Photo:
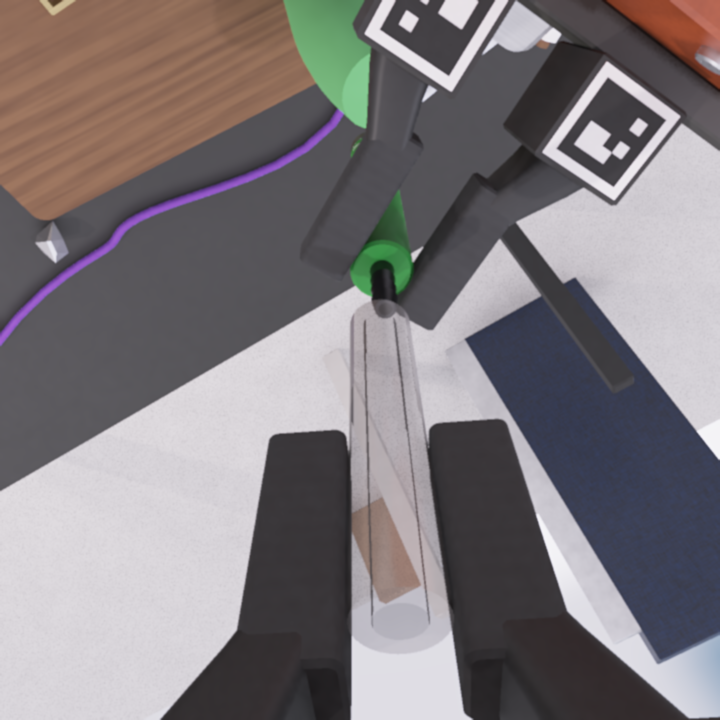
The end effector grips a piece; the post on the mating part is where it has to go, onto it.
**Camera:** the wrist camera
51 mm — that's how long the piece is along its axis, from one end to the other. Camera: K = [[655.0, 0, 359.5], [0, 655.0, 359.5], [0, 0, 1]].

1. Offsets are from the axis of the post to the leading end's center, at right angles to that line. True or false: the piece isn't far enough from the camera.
True

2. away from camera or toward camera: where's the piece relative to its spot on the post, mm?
toward camera, 2.6 mm

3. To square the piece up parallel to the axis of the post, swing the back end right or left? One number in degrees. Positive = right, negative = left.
0.0

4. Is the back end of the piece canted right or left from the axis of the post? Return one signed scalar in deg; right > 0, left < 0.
0.0

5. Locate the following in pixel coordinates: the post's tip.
[385, 309]

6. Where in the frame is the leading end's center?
[379, 325]

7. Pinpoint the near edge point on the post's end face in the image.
[384, 299]

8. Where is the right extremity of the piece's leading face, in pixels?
[409, 323]

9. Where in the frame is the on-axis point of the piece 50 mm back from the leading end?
[400, 613]

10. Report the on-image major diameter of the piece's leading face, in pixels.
60 px

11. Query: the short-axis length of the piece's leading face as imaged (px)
52 px

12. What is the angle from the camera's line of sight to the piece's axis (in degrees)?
29.5 degrees

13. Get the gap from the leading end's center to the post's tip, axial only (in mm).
9.9 mm

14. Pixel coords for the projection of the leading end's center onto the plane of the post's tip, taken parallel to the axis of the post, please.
[377, 295]

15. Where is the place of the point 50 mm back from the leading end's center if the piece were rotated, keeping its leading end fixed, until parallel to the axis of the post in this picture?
[400, 613]

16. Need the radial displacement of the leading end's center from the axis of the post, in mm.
2.8 mm
